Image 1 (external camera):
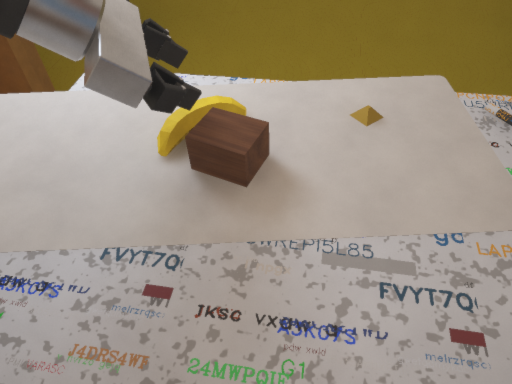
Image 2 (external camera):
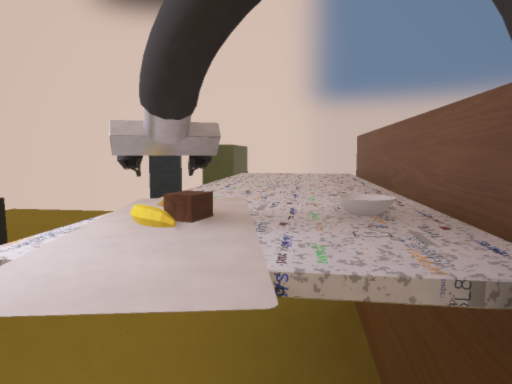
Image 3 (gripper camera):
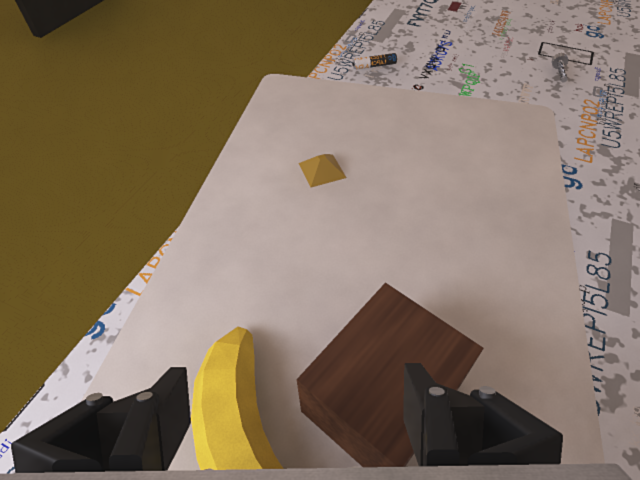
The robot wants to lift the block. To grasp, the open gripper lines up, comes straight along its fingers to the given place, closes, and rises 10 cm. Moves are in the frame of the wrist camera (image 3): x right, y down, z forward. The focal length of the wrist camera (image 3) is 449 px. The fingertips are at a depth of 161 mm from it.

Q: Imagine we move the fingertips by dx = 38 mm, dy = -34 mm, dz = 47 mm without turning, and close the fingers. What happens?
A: The fingers miss it, and close on air.

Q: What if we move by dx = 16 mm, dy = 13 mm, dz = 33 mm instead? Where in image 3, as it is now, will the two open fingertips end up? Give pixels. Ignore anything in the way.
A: (247, 399) and (426, 396)

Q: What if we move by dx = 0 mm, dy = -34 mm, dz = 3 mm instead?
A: (190, 300) and (402, 296)

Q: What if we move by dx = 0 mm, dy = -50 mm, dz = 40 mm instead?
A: (214, 254) and (387, 250)

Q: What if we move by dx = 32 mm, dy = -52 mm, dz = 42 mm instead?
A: (287, 247) and (457, 244)
